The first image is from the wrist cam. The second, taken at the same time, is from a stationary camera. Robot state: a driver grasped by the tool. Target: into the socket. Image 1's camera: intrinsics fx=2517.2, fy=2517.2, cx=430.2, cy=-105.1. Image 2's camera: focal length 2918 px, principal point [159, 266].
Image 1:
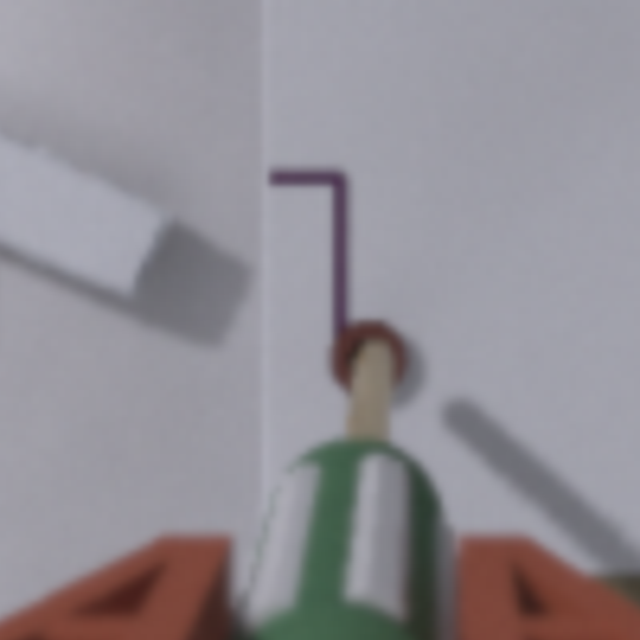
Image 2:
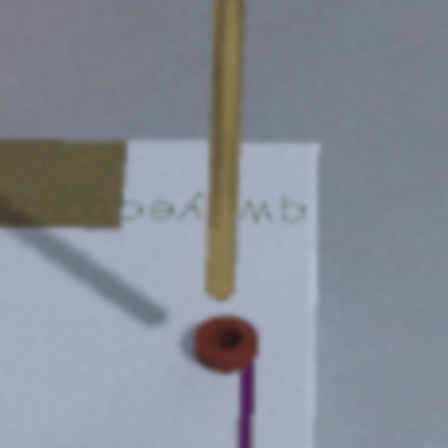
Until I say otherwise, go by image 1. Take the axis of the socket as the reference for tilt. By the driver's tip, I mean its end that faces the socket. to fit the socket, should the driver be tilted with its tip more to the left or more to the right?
left
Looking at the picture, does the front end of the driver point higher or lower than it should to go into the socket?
higher
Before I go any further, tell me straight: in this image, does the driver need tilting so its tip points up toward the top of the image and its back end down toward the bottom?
No
